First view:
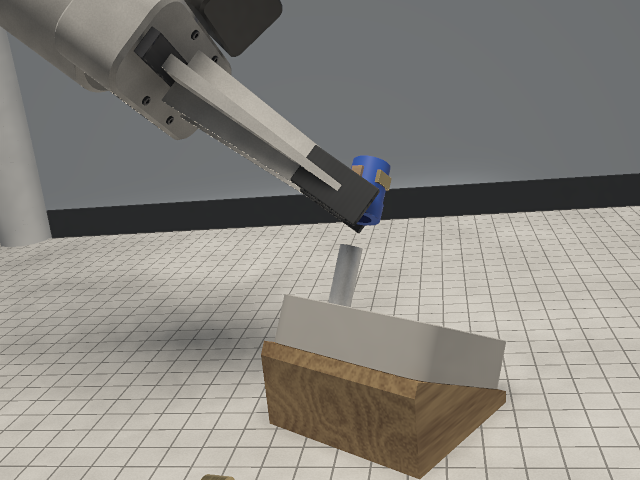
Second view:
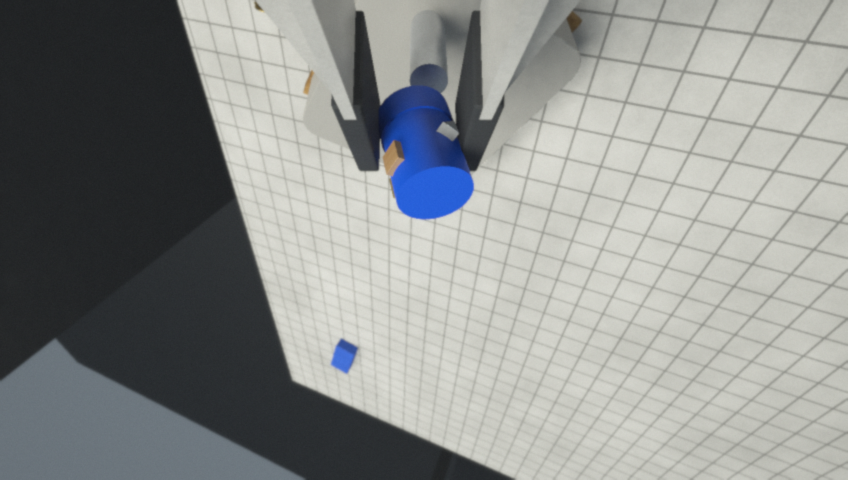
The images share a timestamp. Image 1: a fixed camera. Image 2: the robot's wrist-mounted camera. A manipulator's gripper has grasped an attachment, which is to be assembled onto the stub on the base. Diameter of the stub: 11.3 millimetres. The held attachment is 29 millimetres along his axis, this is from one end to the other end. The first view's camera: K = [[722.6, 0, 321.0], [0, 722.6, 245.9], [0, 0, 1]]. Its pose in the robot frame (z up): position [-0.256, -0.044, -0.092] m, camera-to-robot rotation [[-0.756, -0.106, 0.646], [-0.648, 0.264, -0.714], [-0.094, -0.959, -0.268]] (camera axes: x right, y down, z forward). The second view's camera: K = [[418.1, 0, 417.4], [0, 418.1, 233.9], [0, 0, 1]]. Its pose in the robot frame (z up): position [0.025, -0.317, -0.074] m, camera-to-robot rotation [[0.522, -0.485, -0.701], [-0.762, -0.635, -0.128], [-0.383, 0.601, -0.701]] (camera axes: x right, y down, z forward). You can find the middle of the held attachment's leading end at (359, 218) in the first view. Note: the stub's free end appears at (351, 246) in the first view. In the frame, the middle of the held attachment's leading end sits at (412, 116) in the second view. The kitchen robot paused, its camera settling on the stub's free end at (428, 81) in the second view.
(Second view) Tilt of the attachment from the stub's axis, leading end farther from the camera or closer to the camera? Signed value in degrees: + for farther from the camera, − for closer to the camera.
0

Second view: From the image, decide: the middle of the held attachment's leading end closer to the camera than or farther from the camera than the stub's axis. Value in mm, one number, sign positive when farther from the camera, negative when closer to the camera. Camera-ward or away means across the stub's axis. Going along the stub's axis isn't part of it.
+1.4

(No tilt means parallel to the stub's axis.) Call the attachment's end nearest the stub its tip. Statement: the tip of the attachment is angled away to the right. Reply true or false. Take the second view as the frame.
false
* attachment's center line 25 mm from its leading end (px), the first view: (370, 171)
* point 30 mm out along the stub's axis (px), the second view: (430, 154)
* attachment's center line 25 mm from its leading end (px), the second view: (431, 182)
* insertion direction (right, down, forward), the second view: [0.00, -0.82, 0.57]
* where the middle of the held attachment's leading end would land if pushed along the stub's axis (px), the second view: (413, 85)
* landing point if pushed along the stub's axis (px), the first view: (353, 246)
